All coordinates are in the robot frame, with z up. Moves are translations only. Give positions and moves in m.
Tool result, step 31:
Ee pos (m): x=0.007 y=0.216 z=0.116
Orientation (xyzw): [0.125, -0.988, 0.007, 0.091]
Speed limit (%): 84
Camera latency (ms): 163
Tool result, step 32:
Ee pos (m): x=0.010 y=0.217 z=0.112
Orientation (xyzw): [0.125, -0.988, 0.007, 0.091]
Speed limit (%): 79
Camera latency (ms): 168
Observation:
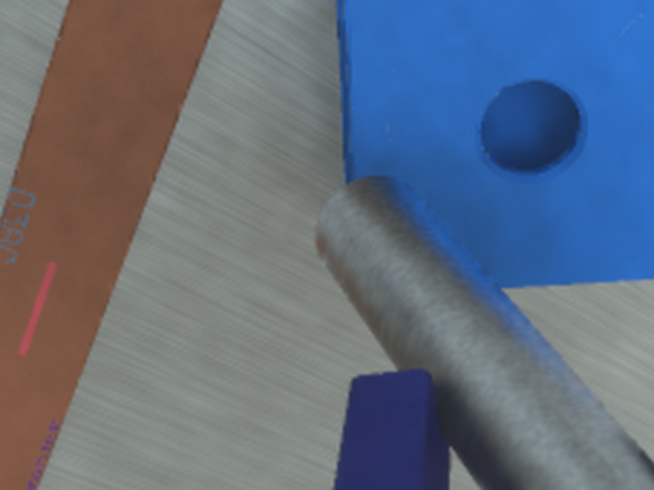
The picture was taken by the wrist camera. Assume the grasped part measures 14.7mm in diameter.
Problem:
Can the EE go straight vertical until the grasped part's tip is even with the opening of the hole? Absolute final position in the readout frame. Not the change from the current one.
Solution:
x=0.010 y=0.217 z=0.082
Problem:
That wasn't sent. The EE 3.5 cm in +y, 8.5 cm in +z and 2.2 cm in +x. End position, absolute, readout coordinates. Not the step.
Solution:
x=0.032 y=0.252 z=0.197
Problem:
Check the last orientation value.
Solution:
[0.125, -0.988, 0.007, 0.091]
